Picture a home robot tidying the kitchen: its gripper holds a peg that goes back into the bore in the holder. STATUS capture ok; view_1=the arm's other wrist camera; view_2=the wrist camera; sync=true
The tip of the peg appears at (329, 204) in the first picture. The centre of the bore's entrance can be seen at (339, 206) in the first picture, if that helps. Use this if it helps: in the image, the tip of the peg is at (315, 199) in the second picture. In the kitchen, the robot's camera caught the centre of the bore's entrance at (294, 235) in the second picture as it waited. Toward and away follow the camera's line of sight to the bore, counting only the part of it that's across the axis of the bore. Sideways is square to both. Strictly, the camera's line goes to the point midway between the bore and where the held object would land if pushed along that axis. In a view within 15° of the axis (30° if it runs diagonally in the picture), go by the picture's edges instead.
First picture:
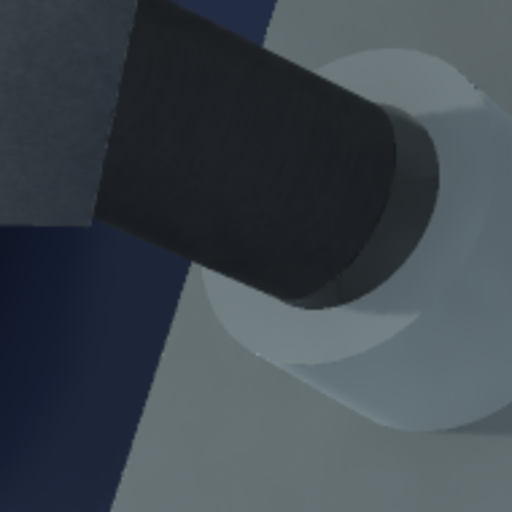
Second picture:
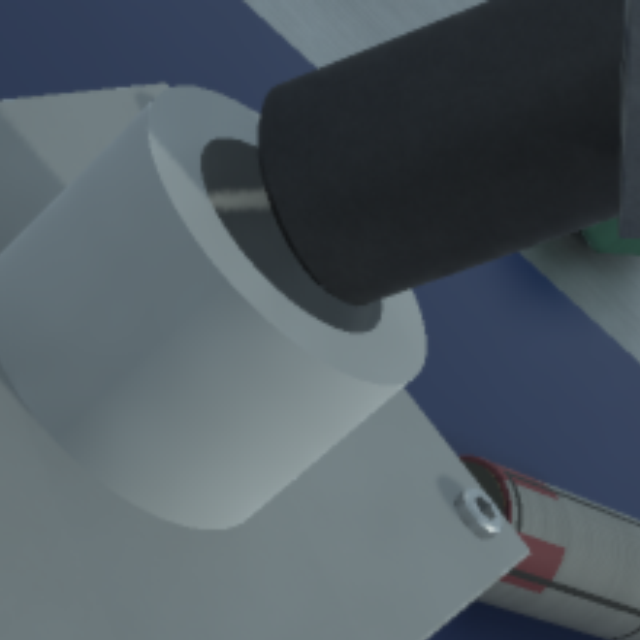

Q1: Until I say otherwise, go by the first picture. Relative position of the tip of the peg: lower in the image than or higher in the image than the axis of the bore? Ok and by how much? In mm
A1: lower, 0.3 mm
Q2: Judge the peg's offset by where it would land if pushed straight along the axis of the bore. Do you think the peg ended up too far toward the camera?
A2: Yes
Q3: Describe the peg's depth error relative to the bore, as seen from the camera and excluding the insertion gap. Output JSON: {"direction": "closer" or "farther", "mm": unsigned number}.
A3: {"direction": "closer", "mm": 1.2}
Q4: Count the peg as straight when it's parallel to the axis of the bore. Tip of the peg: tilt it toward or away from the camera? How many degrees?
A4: Away, 18°
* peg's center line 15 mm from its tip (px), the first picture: (164, 127)
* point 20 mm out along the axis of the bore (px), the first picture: (185, 95)
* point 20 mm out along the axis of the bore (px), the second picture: (507, 39)
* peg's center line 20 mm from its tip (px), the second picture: (582, 99)
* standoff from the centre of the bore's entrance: 2.5 mm
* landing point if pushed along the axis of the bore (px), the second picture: (290, 221)
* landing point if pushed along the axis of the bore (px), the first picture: (347, 217)
